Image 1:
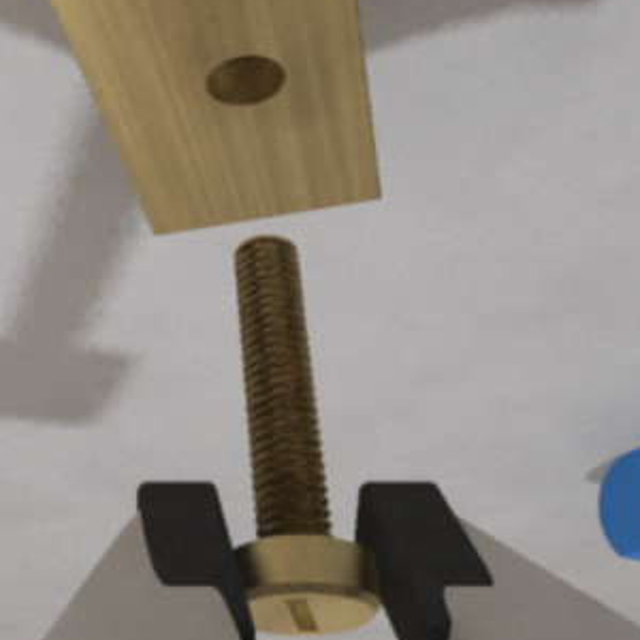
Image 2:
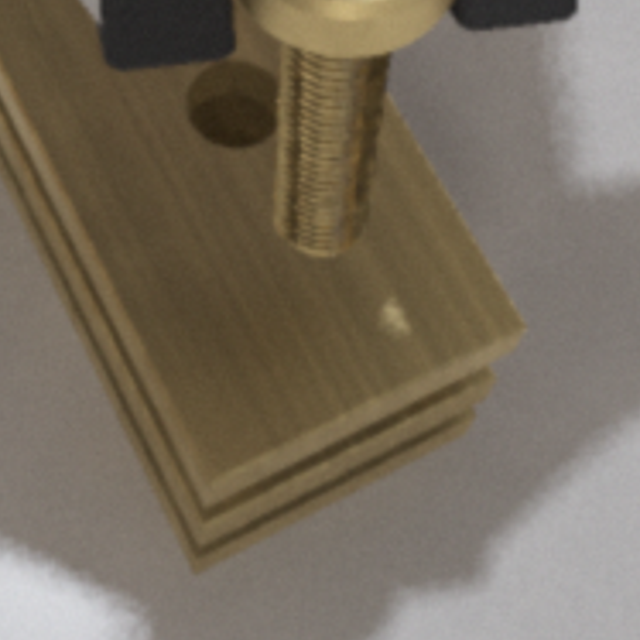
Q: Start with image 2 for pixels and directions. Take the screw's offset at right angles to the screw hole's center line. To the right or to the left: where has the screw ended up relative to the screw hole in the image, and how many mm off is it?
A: To the right, 9 mm
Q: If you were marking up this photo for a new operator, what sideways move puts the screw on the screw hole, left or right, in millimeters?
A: Left, 9 mm
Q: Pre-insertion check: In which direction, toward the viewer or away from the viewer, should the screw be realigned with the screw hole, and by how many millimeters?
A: Away from the viewer, 15 mm
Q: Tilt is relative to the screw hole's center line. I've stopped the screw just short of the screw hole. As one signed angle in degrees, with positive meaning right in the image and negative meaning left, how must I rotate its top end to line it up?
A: 3°
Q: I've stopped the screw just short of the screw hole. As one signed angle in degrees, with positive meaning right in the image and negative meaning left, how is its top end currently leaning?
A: -3°
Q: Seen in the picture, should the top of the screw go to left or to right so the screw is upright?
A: right
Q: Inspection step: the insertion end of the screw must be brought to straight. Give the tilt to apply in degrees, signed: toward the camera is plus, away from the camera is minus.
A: -2°
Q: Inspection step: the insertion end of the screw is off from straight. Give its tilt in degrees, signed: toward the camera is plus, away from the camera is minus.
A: 2°
